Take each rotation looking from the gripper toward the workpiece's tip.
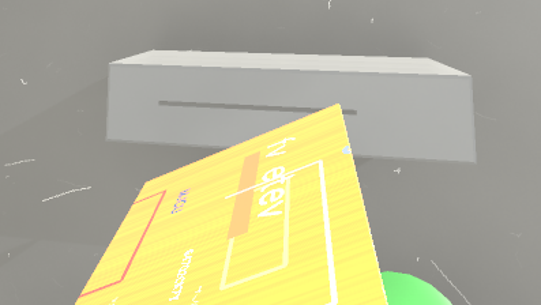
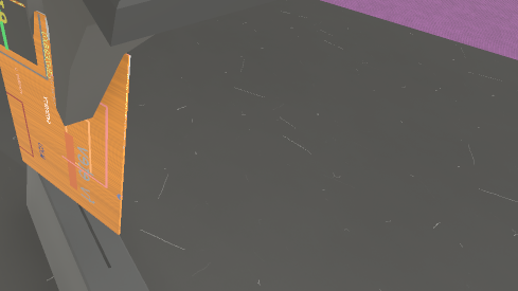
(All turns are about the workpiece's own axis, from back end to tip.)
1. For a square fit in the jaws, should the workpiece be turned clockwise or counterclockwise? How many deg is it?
26 degrees clockwise

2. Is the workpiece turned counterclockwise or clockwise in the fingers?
counterclockwise

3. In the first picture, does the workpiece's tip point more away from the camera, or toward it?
away
